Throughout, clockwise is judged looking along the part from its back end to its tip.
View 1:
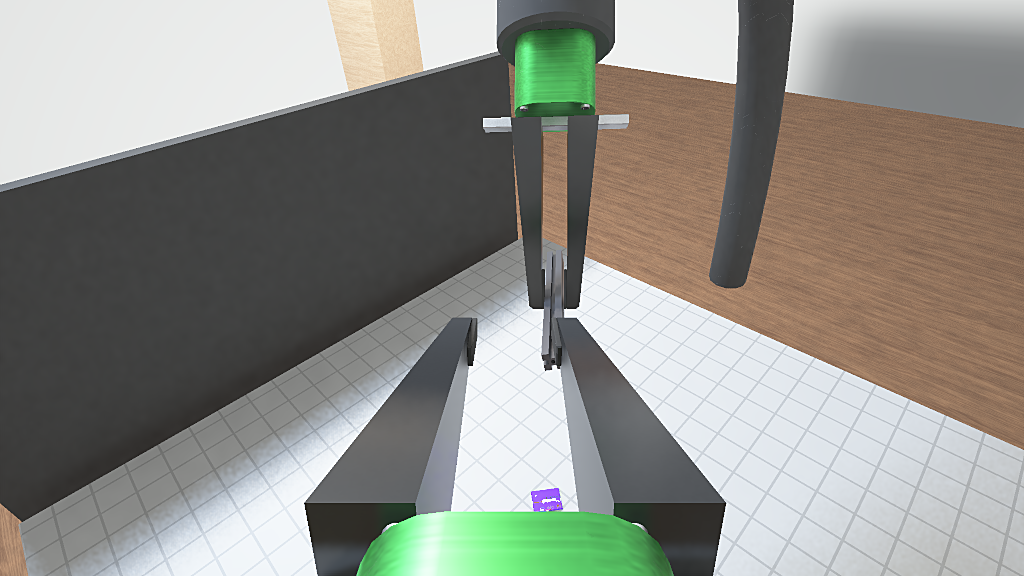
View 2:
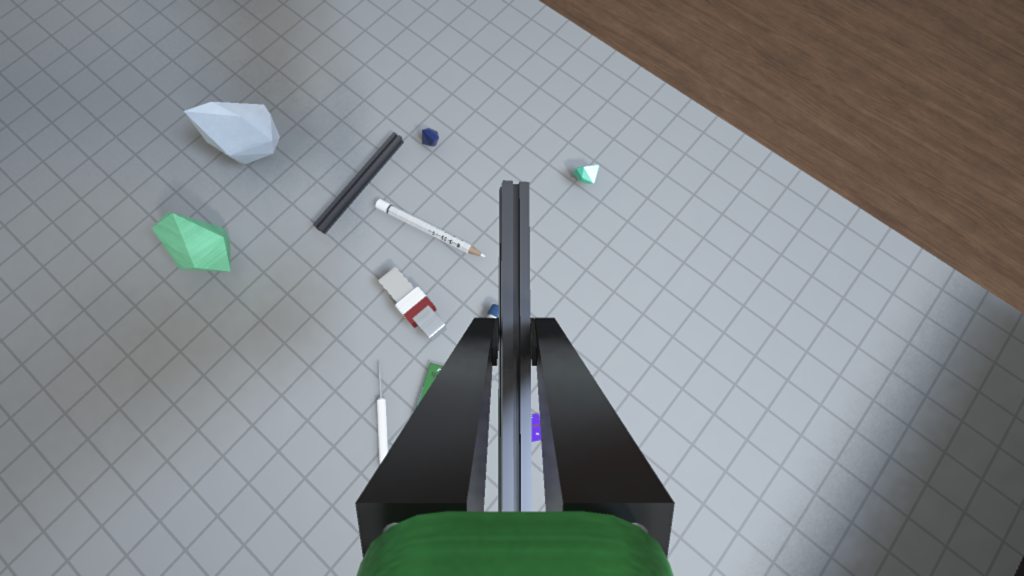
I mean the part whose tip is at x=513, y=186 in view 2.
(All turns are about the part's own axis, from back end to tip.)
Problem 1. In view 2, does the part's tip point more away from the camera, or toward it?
away

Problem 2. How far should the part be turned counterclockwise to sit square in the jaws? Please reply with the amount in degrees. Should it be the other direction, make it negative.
10.2

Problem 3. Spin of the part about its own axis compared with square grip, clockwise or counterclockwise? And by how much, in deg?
clockwise, 10.2°
